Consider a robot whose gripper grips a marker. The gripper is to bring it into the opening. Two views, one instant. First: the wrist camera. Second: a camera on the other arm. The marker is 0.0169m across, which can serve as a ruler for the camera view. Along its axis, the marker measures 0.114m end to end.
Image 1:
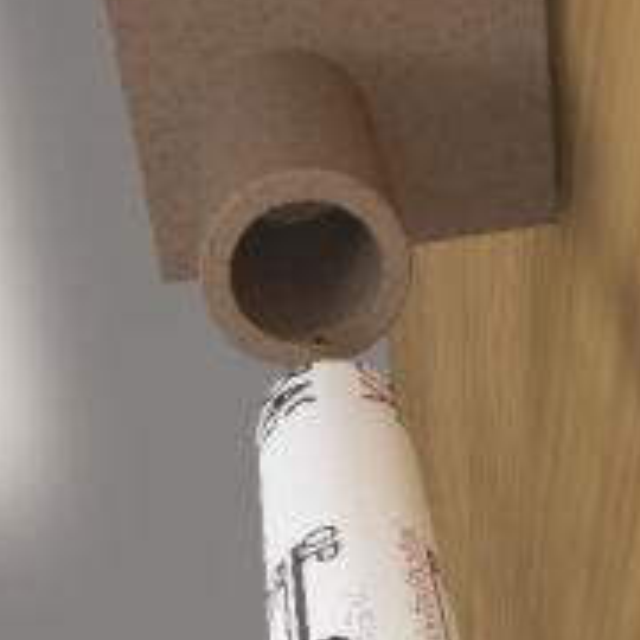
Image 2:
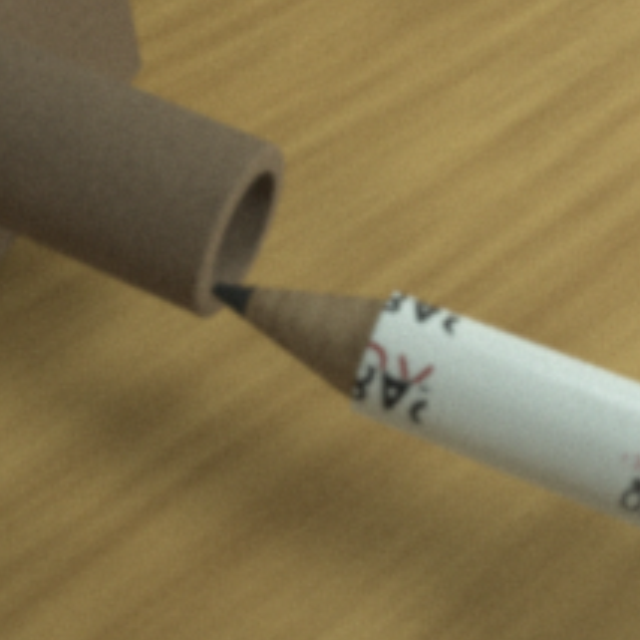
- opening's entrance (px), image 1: (306, 274)
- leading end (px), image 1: (319, 343)
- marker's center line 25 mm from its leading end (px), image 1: (332, 433)
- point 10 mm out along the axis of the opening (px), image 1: (311, 309)
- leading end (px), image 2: (213, 288)
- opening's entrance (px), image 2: (244, 233)
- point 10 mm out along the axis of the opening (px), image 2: (307, 260)
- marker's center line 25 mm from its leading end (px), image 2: (383, 354)
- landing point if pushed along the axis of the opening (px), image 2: (211, 287)
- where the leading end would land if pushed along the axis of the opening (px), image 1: (319, 342)

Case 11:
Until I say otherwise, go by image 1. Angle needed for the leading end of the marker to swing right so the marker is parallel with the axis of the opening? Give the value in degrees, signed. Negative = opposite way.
0

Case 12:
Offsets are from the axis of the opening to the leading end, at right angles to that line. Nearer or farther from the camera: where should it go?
nearer

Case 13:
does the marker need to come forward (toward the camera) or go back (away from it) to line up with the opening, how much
forward, 9.5 mm

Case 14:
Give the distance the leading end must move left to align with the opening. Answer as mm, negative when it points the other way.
0.3

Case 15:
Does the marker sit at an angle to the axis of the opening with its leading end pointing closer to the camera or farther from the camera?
farther

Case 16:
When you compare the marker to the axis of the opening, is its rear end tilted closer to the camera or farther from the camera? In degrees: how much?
3 degrees closer
